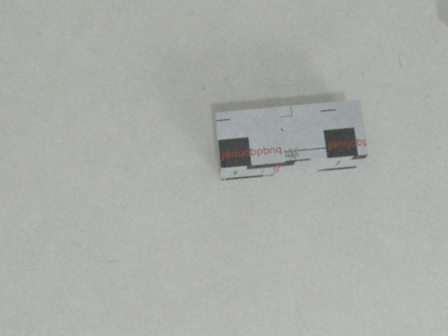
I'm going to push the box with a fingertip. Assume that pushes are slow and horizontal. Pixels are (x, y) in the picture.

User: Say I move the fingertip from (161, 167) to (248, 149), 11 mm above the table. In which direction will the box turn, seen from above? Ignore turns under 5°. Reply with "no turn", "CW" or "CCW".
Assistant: no turn
